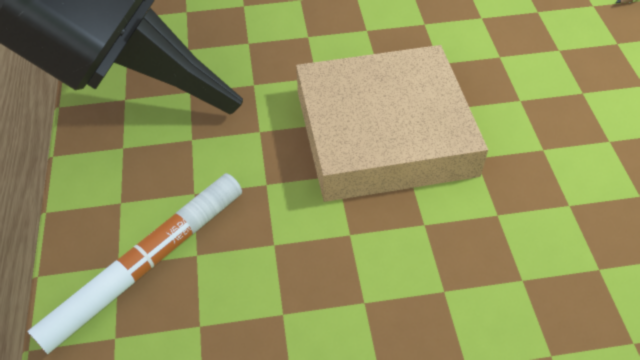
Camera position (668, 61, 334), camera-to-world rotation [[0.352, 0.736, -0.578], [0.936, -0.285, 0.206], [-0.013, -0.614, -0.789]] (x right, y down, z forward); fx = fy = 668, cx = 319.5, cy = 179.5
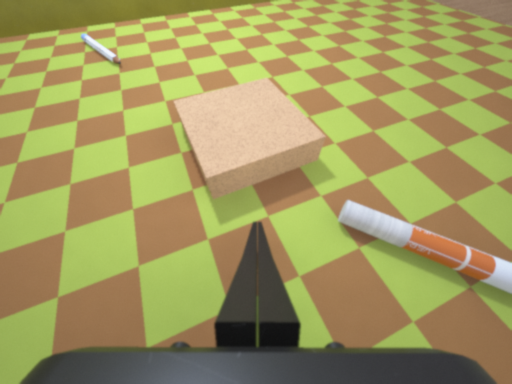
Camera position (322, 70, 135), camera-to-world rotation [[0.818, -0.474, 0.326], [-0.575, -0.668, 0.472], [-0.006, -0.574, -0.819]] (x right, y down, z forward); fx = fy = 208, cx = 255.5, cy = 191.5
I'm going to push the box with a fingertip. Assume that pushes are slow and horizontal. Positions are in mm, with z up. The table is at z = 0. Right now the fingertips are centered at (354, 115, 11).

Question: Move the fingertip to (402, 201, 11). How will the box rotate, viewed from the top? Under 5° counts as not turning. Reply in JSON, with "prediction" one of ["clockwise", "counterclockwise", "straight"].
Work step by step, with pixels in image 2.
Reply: The push goes from (257, 231) to (245, 132).
In image 2, it goes mostly up.
The center of mass is at (244, 129).
The push's line passes through the center of mass.
Pushing up, through the center of mass, slides it with almost no turn.
Answer: {"prediction": "straight"}

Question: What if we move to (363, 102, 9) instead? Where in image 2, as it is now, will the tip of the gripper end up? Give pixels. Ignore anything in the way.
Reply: (280, 241)

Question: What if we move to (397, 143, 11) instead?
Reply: (281, 174)
